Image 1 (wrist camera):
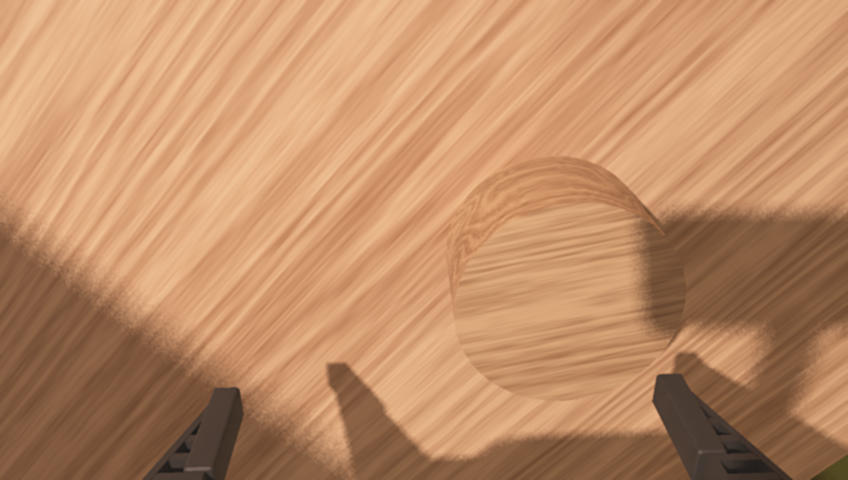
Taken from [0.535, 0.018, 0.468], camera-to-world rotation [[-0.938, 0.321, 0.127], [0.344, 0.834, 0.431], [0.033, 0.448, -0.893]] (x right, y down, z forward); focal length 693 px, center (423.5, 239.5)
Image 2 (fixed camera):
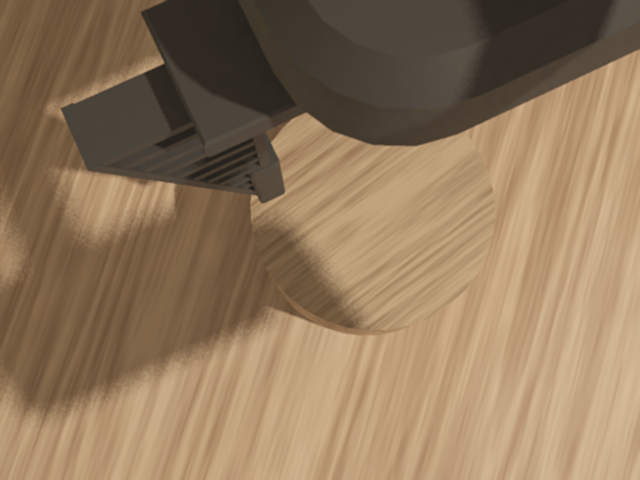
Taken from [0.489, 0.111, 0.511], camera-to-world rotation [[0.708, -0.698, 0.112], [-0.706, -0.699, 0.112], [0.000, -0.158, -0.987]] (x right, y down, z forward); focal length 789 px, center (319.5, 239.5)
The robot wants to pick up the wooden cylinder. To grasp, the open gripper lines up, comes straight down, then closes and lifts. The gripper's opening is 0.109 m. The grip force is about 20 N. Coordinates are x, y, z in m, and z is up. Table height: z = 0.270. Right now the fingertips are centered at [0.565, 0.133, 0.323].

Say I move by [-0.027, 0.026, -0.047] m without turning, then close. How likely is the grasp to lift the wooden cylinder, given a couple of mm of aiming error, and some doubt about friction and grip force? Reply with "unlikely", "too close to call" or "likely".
unlikely

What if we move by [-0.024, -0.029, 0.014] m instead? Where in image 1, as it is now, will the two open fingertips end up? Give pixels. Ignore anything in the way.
[264, 315] and [751, 301]
